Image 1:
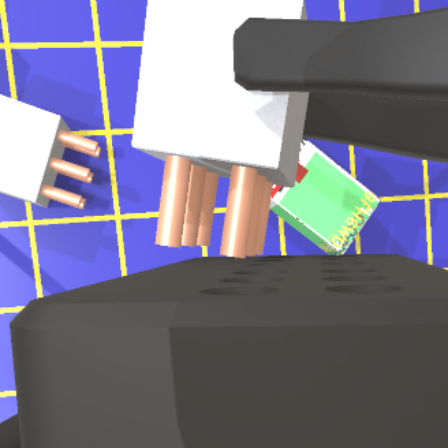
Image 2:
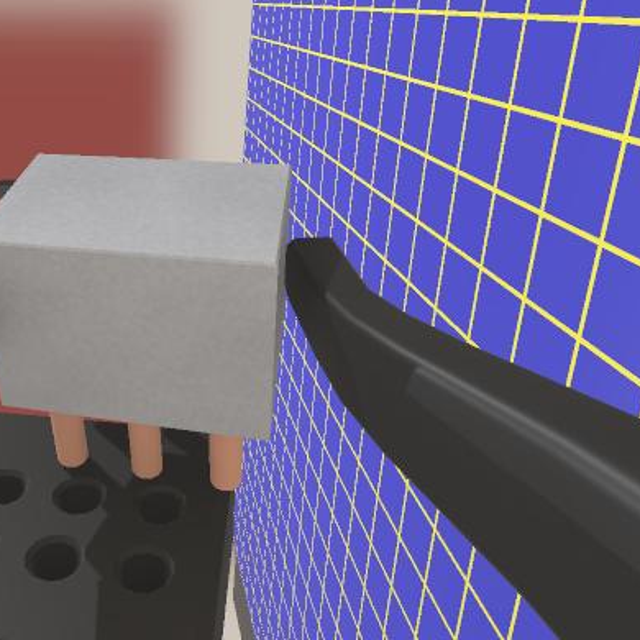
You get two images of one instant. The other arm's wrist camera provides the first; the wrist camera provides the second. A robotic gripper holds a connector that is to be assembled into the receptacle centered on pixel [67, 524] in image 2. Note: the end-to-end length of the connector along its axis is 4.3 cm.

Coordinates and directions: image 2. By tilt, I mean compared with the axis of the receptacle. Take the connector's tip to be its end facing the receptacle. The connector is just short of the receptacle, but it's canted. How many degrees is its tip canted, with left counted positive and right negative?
-2°
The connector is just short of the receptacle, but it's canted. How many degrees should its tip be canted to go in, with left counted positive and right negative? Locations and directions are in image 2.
+2°
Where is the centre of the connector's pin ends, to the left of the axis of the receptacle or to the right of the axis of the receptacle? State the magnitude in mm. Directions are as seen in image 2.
right, 14.0 mm
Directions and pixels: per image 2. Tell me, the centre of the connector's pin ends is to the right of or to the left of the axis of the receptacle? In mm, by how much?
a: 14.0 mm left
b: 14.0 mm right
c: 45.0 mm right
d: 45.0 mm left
b
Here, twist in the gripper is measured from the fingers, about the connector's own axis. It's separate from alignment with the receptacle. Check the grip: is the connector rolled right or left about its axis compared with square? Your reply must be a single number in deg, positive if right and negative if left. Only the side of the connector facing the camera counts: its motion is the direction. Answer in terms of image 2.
-15
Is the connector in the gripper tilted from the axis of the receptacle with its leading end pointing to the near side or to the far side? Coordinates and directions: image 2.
far side
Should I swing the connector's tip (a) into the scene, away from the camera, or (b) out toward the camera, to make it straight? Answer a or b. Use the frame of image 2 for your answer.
b
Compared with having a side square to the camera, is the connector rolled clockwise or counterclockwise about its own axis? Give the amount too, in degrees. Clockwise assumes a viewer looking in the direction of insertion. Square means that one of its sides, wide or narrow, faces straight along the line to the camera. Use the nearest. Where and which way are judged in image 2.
clockwise, 15°
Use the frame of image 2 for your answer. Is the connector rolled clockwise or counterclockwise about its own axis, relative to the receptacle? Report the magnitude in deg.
clockwise, 3°
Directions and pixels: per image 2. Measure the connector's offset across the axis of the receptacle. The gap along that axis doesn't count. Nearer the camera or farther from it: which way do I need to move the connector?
Nearer the camera.
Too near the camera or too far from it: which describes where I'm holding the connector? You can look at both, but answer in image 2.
Too far from it.
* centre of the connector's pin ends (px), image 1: (213, 249)
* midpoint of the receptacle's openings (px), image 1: (306, 259)
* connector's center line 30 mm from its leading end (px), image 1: (235, 95)
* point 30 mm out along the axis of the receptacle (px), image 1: (304, 89)
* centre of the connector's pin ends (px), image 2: (155, 437)
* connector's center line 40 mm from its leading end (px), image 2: (140, 220)
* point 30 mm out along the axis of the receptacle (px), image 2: (48, 335)
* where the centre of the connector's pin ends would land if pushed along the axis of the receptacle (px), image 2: (156, 446)
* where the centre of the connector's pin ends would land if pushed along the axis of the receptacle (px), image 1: (214, 259)
